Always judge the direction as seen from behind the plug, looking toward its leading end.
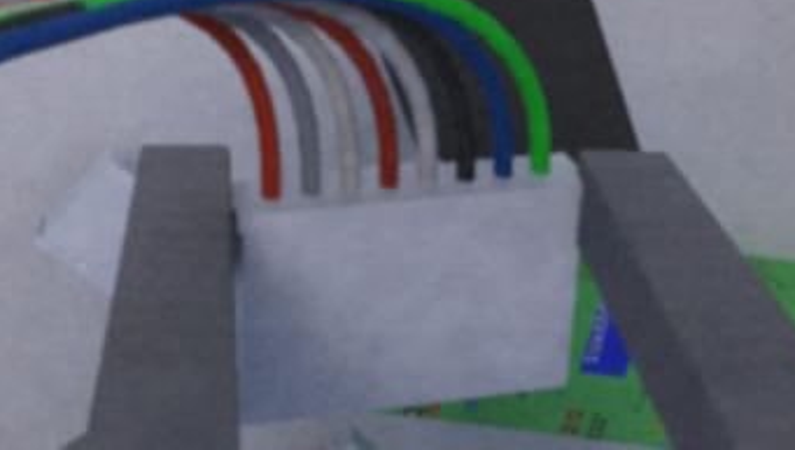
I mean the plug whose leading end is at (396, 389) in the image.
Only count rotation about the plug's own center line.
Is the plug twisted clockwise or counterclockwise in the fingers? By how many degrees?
12° counterclockwise
